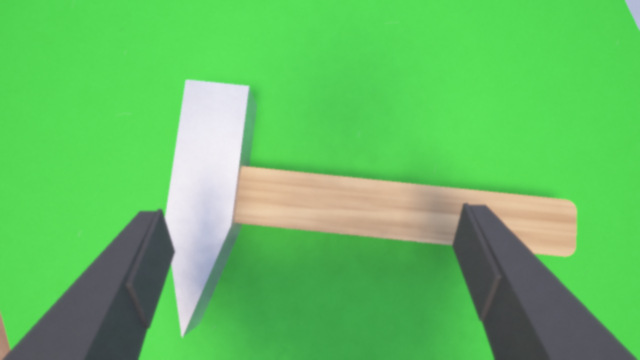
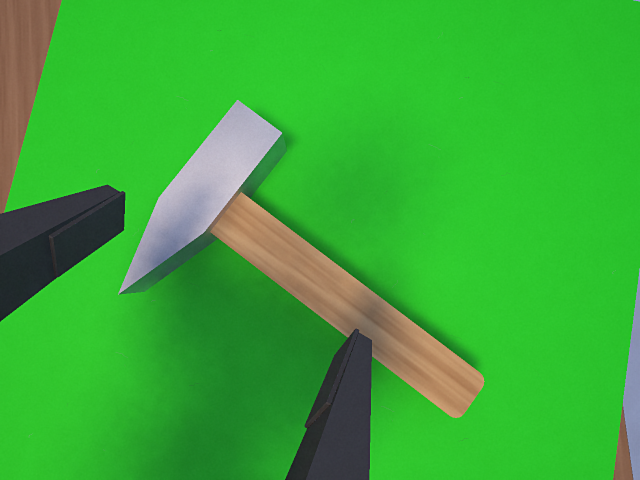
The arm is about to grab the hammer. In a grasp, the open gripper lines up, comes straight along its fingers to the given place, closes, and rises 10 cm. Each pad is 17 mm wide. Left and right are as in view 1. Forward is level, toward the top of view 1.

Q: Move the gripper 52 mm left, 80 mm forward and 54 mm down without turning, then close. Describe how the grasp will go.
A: The fingers miss it, and close on air.
